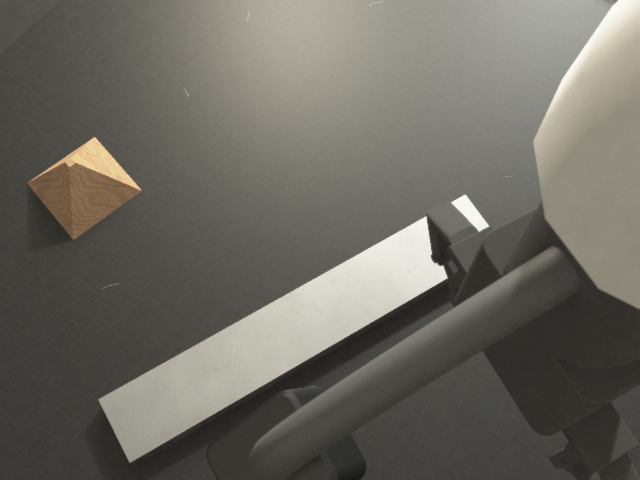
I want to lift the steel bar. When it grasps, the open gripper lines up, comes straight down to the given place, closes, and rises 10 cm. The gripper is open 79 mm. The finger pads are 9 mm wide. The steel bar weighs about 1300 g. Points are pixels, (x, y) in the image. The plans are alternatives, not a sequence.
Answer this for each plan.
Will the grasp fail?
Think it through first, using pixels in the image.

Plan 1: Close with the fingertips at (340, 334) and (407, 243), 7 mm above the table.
Way in: a finger hits the steel bar at (335, 327).
Answer: Yes.

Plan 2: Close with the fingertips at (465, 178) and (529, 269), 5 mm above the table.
Way in: clear.
Between the pads: nothing. They close 5 mm to the side of it.
Answer: Yes.
